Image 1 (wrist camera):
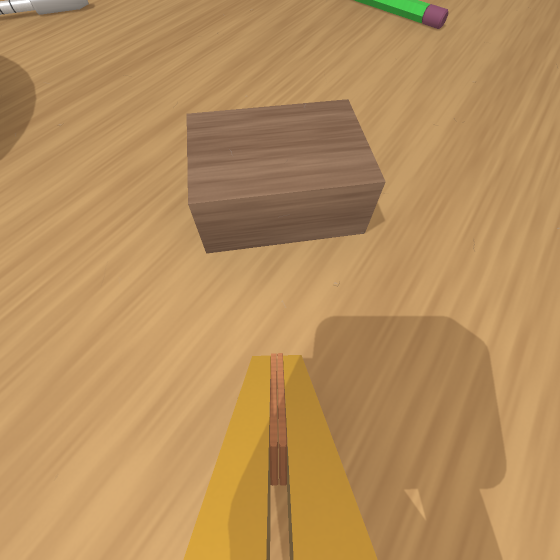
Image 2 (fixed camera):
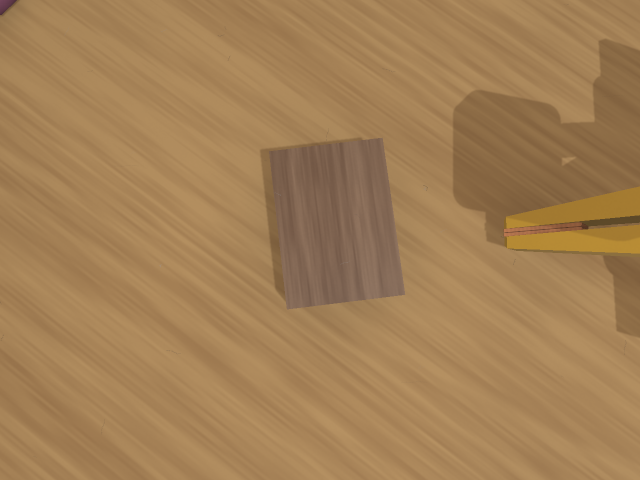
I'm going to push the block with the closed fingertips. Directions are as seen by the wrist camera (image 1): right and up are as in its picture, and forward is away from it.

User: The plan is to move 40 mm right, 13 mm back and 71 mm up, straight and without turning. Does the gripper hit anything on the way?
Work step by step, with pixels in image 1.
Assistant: Path of the gripper's tip: (277, 369) to (445, 81)
Height above the table: 11 mm to 57 mm
Nothing is in the way.
Answer: No.

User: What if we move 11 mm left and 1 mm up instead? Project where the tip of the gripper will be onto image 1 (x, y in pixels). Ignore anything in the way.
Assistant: (237, 366)
